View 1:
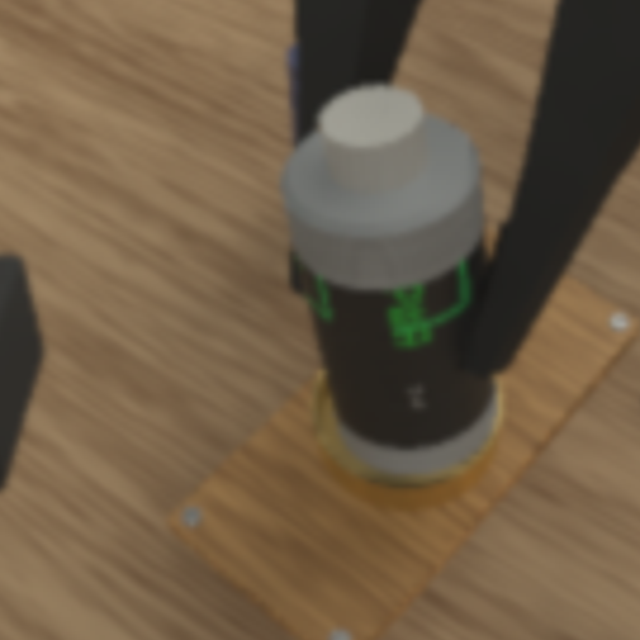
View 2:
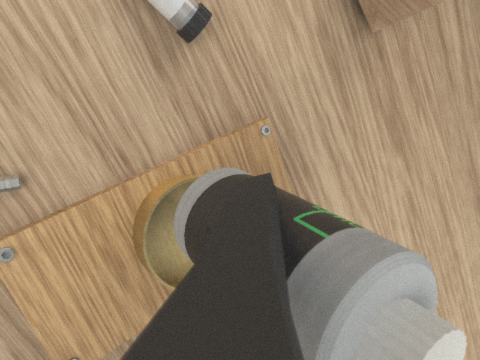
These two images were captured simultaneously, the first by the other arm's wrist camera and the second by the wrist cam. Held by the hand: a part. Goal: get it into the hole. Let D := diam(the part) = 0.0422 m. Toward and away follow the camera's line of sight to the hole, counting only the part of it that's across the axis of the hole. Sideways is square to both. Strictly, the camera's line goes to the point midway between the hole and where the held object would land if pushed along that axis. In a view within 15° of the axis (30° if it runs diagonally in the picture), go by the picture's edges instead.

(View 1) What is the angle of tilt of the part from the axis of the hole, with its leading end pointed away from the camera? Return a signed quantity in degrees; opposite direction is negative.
-10
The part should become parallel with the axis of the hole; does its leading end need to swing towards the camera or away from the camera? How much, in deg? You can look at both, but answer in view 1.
away, 10 degrees
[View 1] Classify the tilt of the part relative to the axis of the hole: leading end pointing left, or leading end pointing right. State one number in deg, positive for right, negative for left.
5
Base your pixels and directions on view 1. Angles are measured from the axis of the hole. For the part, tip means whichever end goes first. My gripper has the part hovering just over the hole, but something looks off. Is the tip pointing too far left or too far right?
Too far right.
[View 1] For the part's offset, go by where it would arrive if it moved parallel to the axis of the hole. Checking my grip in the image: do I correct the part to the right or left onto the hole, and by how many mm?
Left, 2.8 mm
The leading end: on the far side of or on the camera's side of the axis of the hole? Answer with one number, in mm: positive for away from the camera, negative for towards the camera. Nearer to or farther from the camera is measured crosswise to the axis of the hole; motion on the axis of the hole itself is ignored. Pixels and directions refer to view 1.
-11.1
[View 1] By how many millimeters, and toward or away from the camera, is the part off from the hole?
11.1 mm toward the camera.
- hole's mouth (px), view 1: (406, 401)
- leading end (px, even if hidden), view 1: (417, 413)
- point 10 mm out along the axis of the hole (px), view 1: (406, 383)
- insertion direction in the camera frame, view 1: [0.02, 0.58, 0.81]
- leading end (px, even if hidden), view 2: (219, 215)
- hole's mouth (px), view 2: (200, 235)
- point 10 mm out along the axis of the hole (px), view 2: (211, 240)
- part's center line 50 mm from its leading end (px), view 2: (296, 271)
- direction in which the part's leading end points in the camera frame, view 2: [-0.52, -0.28, 0.81]
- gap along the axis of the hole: 12.9 mm
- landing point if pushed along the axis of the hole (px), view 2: (205, 210)
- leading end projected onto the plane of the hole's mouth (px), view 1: (417, 437)
